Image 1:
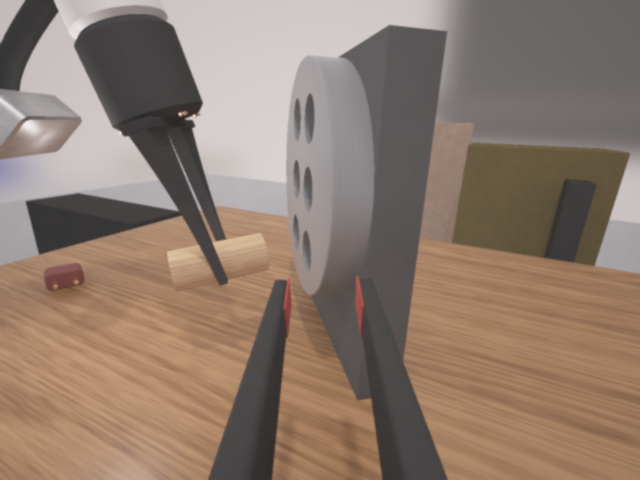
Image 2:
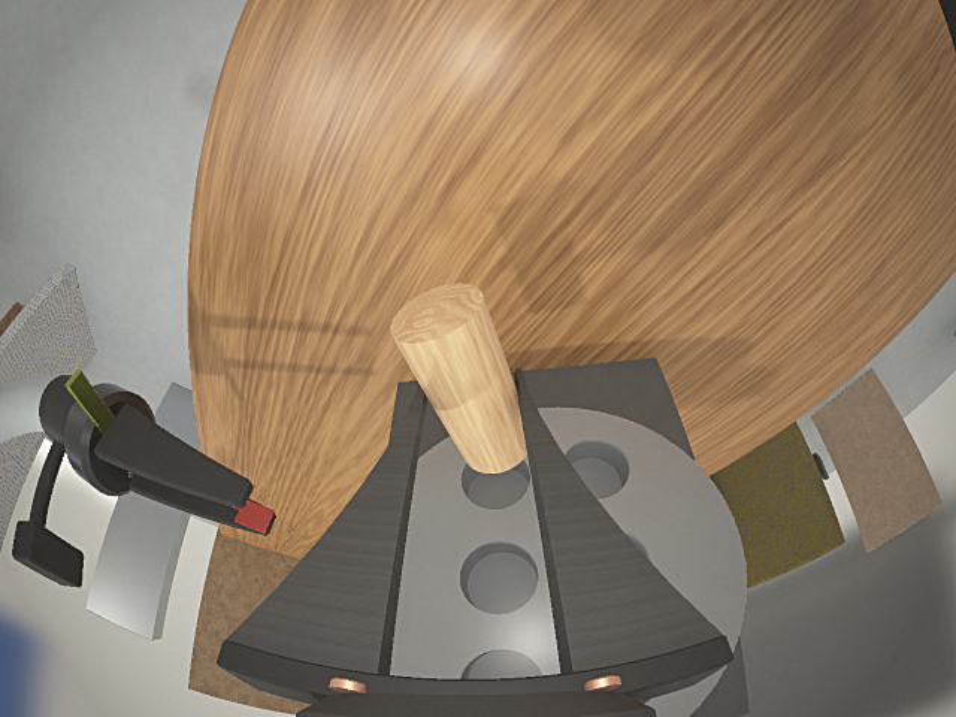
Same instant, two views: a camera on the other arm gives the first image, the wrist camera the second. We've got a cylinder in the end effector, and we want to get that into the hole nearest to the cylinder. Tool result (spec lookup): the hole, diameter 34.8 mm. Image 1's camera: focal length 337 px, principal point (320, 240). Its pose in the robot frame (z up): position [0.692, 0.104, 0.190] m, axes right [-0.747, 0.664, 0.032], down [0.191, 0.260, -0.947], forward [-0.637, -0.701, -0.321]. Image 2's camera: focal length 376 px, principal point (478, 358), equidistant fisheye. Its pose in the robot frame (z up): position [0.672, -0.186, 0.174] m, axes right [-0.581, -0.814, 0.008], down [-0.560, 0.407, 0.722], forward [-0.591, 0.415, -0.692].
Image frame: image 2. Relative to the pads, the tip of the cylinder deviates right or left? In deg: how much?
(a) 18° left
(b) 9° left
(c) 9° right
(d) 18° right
d

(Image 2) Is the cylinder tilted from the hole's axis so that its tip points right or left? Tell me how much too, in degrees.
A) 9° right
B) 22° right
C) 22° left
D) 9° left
A

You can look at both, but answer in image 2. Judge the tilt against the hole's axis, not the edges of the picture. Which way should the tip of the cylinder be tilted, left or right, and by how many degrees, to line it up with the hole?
Left, 9 degrees

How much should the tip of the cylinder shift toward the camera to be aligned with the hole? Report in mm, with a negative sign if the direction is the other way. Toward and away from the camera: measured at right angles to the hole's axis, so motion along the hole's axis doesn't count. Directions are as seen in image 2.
-1

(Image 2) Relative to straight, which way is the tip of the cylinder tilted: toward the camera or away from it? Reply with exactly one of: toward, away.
toward

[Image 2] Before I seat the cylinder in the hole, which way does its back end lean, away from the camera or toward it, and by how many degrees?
Away from the camera, by 7 degrees.

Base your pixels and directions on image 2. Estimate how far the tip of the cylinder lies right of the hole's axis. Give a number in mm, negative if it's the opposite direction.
4

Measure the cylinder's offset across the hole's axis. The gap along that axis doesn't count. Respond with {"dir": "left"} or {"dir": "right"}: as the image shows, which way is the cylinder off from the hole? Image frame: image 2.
{"dir": "right"}
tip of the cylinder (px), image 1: (263, 251)
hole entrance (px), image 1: (306, 251)
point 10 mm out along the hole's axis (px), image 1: (294, 252)
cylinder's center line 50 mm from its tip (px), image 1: (198, 266)
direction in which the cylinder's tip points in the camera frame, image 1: [0.91, -0.20, 0.36]
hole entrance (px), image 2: (495, 477)
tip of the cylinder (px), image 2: (496, 442)
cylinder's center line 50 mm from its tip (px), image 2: (456, 355)
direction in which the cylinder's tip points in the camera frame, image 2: [0.31, 0.73, 0.61]
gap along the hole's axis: 35 mm
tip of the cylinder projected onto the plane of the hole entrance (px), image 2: (503, 477)
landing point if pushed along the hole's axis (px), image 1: (305, 249)

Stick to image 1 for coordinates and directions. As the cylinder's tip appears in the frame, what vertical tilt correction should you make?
Tip tilted down

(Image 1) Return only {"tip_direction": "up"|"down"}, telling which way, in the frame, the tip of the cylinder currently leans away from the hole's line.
{"tip_direction": "up"}

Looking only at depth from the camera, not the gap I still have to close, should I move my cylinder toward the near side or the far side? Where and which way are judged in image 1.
Toward the near side.

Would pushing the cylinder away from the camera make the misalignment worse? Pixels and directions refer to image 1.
Yes
